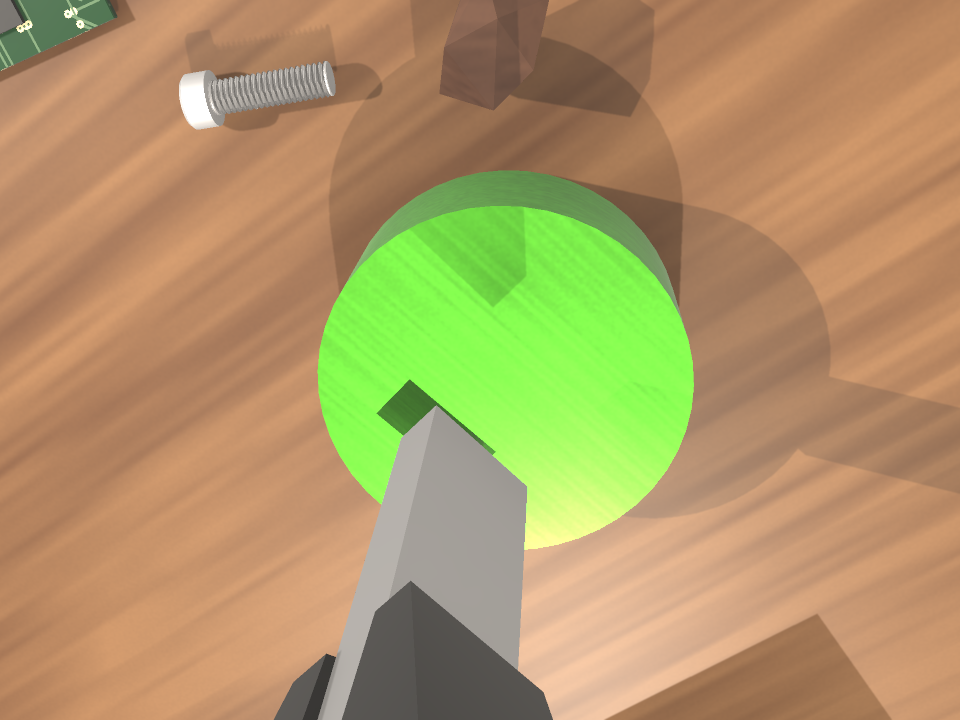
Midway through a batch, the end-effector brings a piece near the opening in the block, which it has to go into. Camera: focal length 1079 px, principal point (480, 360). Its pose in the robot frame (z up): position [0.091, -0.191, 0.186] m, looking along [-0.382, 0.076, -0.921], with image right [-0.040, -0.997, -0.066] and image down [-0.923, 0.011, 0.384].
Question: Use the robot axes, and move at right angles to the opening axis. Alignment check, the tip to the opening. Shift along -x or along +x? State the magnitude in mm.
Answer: -x, 7.8 mm
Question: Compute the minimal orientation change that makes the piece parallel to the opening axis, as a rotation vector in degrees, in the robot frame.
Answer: [0, 0, 0]
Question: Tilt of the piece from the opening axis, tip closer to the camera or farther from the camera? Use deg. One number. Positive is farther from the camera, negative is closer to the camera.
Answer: 0
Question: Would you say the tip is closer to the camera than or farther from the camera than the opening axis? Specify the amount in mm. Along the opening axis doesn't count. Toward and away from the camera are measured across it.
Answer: closer, 9.2 mm
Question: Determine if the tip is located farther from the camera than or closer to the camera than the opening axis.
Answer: closer
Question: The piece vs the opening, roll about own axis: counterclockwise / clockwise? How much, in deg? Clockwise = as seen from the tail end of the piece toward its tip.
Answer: clockwise, 2°
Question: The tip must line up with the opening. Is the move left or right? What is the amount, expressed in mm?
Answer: left, 5.2 mm
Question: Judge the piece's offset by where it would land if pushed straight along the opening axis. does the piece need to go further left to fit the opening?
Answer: yes
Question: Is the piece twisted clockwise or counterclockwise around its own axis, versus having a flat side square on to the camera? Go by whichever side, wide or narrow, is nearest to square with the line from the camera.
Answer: clockwise
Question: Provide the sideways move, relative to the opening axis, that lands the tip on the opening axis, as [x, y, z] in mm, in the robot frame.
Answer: [-7.8, 7.2, 0.0]
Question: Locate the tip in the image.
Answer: (464, 462)
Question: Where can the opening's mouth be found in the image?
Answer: (436, 432)
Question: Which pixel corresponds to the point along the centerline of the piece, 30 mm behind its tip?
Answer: (444, 582)
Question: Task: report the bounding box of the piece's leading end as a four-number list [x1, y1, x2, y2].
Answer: [401, 405, 527, 517]
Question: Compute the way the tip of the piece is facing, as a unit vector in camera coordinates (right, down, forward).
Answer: [0.07, -0.38, 0.92]
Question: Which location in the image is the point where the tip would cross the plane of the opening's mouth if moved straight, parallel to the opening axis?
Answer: (476, 389)
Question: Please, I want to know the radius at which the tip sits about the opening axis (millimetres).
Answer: 10.6 mm
